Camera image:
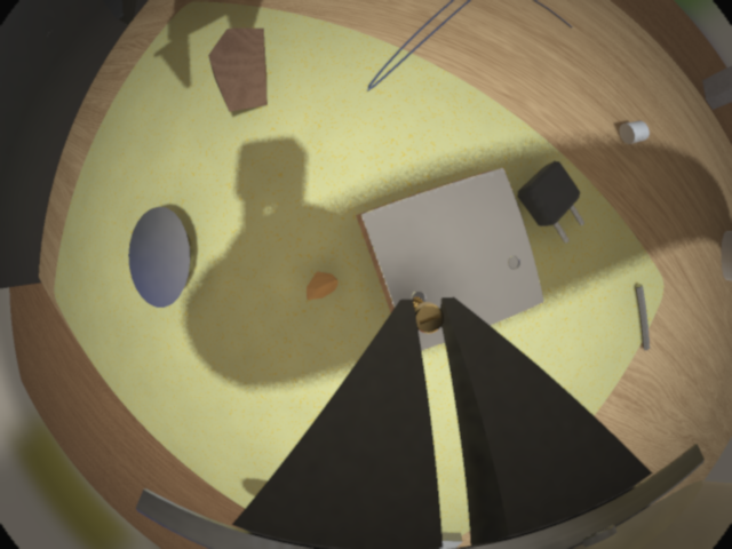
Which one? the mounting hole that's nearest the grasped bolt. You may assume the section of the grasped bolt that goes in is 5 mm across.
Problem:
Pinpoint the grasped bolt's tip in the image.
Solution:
(416, 302)
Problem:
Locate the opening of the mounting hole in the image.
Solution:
(418, 298)
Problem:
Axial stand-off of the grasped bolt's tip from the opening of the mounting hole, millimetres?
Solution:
Hard to tell when looking along the axis: about 7 to 23 mm. A side view would settle it.
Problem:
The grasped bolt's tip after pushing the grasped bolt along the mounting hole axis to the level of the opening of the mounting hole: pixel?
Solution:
(413, 295)
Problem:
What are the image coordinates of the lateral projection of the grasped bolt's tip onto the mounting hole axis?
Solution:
(423, 305)
